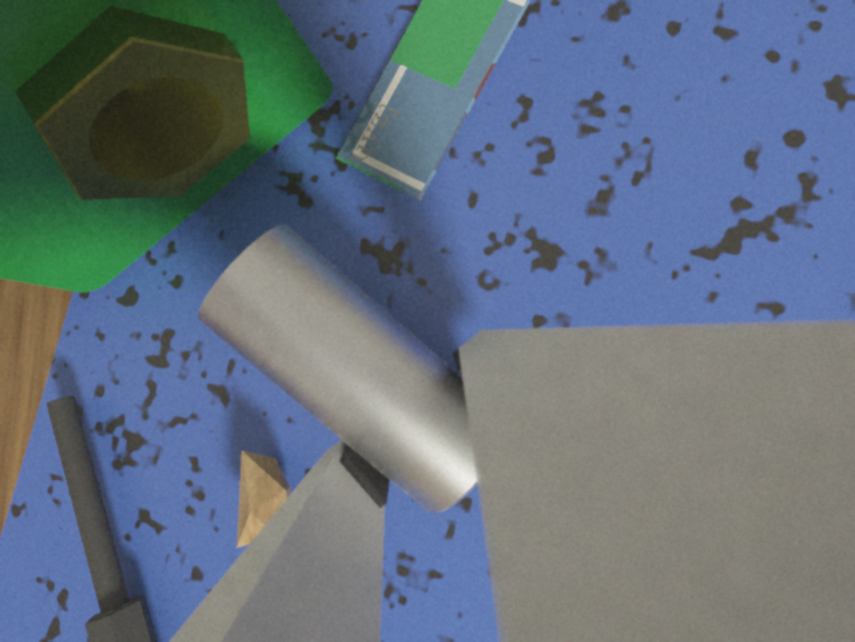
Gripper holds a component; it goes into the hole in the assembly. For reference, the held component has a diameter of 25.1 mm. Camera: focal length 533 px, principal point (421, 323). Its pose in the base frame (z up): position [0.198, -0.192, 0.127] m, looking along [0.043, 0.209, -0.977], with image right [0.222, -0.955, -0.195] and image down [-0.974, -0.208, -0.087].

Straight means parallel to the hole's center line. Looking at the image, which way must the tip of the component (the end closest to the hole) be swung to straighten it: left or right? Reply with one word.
right
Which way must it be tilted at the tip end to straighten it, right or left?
right
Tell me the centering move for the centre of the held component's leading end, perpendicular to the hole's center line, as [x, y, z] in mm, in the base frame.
[2.8, -2.4, 7.0]
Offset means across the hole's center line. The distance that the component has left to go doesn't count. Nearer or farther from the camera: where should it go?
nearer
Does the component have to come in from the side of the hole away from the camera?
Yes
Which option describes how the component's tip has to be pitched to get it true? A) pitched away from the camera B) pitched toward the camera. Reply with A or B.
A
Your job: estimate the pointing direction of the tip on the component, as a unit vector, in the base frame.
[0.47, 0.84, 0.28]
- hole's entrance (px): (161, 132)
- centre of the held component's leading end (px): (245, 273)
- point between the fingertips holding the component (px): (421, 412)
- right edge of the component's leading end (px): (288, 227)
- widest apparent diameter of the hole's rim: 138 px
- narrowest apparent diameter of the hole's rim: 97 px
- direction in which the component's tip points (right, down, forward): [-0.75, -0.65, -0.07]
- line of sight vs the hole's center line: 50°
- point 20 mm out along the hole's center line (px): (212, 211)
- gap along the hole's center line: 30.3 mm
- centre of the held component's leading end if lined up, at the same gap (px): (241, 254)
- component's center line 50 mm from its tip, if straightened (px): (388, 491)
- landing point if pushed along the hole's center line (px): (170, 158)
